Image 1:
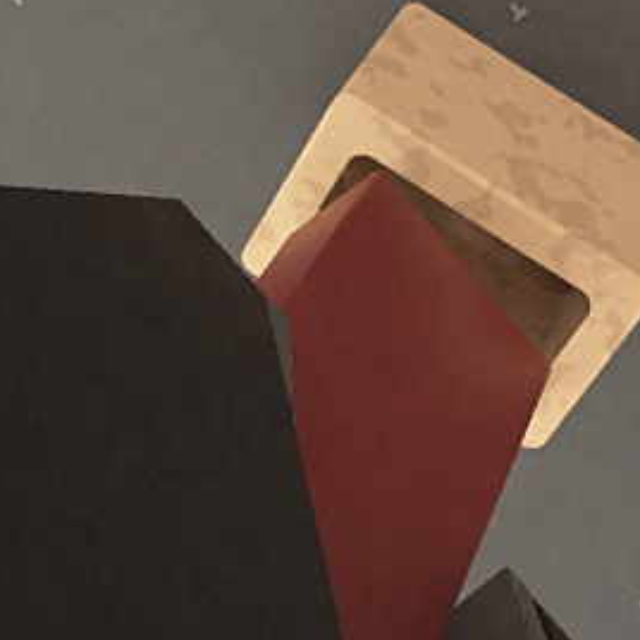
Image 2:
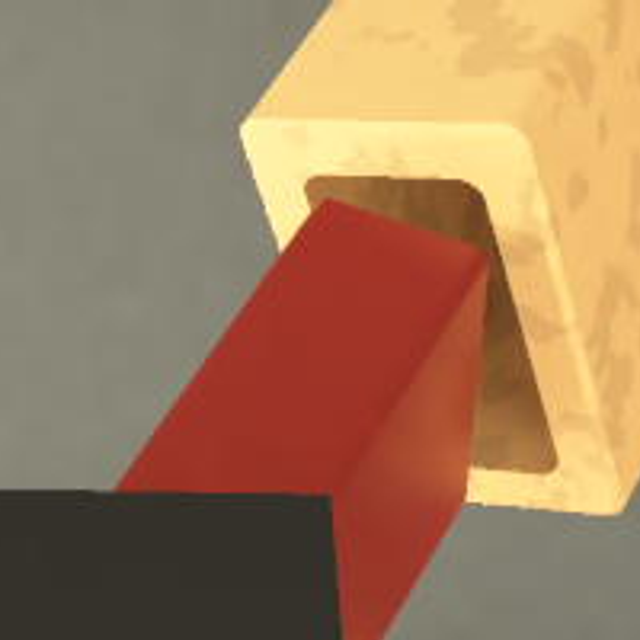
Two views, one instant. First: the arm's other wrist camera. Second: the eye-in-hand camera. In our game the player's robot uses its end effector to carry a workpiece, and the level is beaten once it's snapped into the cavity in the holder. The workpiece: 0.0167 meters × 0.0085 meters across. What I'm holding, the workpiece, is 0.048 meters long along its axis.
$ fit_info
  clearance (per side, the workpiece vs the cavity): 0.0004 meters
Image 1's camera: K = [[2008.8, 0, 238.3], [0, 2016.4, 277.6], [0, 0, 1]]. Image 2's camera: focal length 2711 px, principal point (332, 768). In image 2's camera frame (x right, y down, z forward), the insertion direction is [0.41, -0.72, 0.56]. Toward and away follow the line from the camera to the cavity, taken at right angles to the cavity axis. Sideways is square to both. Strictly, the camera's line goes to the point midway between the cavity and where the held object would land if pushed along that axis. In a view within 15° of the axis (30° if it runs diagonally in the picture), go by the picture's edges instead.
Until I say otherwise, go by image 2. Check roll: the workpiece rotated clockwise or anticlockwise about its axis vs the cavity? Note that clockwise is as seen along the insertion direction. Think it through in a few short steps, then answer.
Across its tip, its midline runs from (326, 326) to (471, 375)
Matched to the cavity, that would run from (329, 345) to (468, 355)
So it's rolled about 19° clockwise
Answer: Clockwise
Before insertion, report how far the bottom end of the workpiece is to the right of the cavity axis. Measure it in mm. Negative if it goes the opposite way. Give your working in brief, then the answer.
Tip at (398, 350), cavity at (434, 329)
Gap along the axis ≈ 2.1 mm
Pushed straight in, it lands at (415, 323)
Its miss has a component of 19.4 px to the left
Scale that way ≈ 21.06 px/mm
Offset = 19.4 / 21.06 = 0.9 mm
Answer: -0.9
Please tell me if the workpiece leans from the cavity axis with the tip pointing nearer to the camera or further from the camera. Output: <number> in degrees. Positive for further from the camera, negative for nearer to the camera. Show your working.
If it were straight, the workpiece would be seen about 48° from end-on
It's seen about 48° from end-on
Its back end leans 48 - 48 = 0°
Answer: 0
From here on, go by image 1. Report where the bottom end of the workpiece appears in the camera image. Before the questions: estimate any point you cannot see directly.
(420, 301)
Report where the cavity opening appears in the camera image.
(439, 278)
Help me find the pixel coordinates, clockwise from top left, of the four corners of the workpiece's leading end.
(295, 238), (381, 174), (546, 365), (456, 422)
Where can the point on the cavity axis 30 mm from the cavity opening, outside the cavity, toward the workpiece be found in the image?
(297, 547)
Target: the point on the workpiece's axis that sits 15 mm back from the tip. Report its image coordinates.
(351, 424)
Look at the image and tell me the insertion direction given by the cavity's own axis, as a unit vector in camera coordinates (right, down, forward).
[0.32, -0.45, 0.84]
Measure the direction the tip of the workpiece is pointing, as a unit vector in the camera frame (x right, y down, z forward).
[0.33, -0.45, 0.83]
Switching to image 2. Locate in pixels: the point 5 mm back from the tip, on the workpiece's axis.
(354, 418)
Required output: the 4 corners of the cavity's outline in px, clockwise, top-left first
(297, 173), (480, 179), (563, 476), (394, 461)
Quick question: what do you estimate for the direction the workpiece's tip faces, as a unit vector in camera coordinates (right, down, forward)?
[0.42, -0.71, 0.56]
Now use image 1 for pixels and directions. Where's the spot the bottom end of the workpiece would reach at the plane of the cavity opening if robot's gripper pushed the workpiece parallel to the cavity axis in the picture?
(428, 286)
